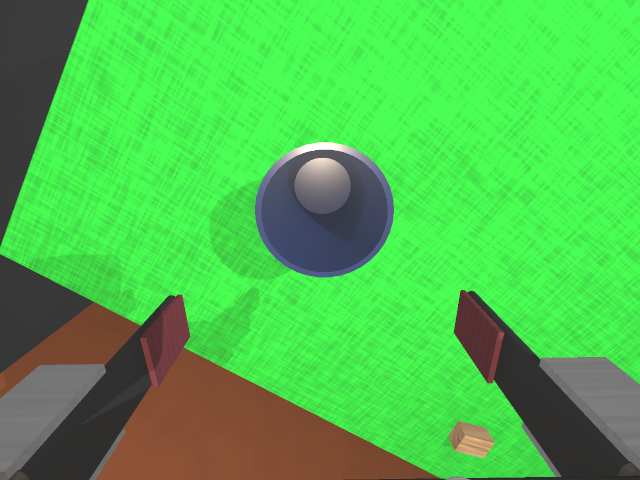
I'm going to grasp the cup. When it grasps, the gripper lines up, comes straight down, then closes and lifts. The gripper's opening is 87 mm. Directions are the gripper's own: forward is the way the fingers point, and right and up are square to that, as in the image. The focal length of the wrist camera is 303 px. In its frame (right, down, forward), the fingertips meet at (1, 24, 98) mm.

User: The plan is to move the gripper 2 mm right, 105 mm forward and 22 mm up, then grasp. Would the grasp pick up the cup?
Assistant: Yes
